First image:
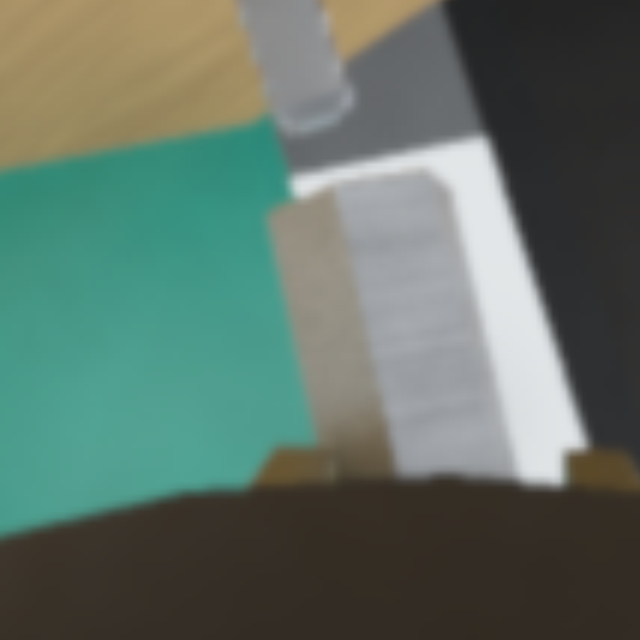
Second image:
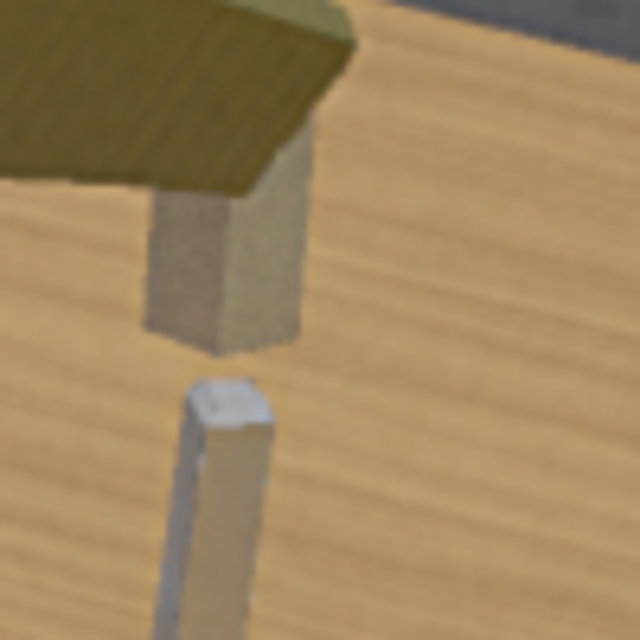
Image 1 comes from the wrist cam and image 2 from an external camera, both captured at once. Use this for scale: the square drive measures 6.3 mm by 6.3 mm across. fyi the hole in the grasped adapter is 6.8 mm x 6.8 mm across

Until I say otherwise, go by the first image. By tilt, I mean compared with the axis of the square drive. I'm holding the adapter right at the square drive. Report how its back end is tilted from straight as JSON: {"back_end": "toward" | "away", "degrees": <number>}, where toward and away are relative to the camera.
{"back_end": "toward", "degrees": 5}

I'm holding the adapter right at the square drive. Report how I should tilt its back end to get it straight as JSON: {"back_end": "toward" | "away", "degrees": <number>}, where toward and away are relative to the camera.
{"back_end": "away", "degrees": 5}
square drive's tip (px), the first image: (318, 123)
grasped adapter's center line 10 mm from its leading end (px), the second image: (230, 209)

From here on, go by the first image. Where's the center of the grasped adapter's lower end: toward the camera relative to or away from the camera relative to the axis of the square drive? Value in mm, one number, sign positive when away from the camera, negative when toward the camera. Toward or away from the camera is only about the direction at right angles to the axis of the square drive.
-1.5

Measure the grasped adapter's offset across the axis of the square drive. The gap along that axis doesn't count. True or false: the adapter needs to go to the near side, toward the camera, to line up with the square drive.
False
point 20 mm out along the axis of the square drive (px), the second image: (263, 173)
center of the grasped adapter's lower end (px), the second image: (222, 311)
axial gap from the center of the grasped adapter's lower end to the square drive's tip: 6.7 mm
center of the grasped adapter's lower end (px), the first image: (360, 197)
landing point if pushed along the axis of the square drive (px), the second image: (211, 383)
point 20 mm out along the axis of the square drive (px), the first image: (397, 367)
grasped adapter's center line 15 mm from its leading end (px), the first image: (402, 386)

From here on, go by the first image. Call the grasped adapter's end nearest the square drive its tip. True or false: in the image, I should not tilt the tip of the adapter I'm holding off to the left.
False

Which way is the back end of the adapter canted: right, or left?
It's canted left.
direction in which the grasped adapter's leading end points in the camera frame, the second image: [-0.09, 0.90, 0.42]
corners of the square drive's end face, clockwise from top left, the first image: (283, 128), (348, 107), (351, 118), (289, 138)
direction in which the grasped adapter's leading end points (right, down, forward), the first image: [-0.22, -0.97, 0.13]
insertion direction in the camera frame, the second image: [-0.14, 0.94, 0.31]
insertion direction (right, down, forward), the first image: [-0.31, -0.95, 0.04]
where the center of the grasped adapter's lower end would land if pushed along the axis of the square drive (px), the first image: (333, 115)
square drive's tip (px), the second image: (232, 390)
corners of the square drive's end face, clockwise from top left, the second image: (194, 377), (253, 375), (271, 404), (212, 406)

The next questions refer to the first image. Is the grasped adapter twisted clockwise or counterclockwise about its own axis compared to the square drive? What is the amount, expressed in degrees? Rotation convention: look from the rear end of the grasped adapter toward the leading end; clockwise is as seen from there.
clockwise, 19°

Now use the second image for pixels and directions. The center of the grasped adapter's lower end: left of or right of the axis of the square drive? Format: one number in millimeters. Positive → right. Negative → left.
-1.8

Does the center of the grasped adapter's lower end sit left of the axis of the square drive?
yes
